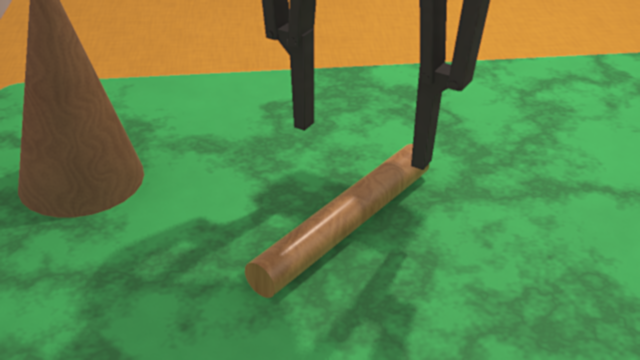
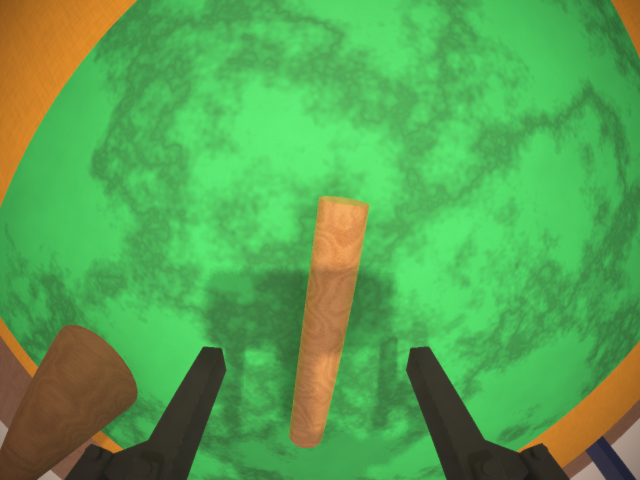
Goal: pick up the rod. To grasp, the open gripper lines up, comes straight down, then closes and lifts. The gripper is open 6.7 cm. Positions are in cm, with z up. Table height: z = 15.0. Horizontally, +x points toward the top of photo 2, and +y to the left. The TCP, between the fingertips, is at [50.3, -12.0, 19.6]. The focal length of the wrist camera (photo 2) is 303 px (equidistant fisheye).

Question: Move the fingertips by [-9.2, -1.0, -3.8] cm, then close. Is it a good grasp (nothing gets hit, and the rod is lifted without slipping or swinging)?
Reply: Yes

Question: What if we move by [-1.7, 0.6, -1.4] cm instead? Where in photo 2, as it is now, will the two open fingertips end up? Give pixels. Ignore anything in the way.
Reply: [226, 369] and [381, 371]

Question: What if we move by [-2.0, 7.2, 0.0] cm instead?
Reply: [93, 373] and [220, 396]

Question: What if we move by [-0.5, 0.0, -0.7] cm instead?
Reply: [231, 358] and [402, 358]
